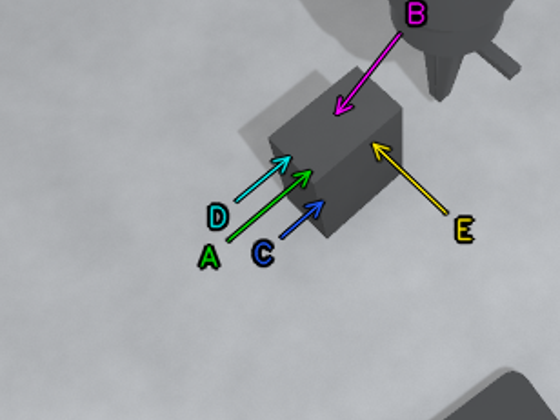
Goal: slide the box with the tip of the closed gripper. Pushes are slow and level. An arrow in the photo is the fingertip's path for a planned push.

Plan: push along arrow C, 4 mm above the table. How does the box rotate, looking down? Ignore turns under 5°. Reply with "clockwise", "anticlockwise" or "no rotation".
no rotation
